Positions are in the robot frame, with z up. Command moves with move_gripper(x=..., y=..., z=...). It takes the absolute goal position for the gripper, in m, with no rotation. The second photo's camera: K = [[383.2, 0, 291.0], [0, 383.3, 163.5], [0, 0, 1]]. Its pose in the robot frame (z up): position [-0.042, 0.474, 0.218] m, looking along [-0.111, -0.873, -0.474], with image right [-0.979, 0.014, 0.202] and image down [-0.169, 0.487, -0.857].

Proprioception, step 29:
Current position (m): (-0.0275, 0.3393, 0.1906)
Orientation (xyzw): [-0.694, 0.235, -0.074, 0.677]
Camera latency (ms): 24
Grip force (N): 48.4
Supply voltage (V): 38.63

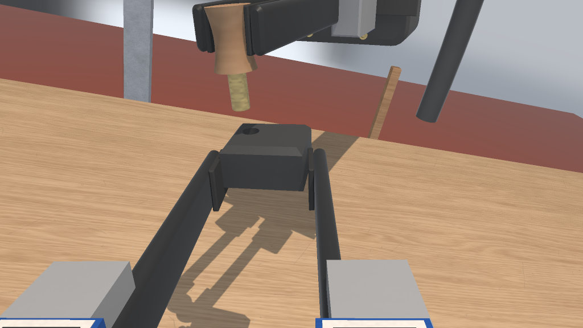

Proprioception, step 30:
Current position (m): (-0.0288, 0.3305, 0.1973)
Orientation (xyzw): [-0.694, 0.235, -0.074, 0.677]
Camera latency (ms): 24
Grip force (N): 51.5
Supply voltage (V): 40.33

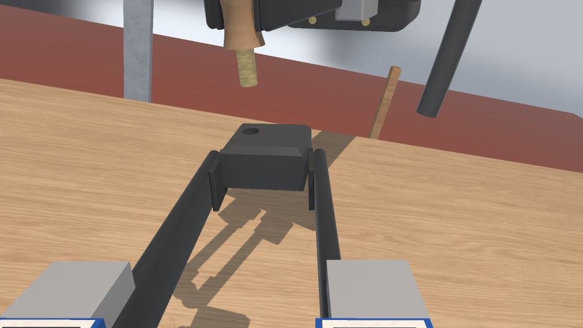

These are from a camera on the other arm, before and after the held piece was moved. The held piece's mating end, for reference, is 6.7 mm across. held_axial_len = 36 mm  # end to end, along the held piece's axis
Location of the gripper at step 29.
(-0.0275, 0.3393, 0.1906)
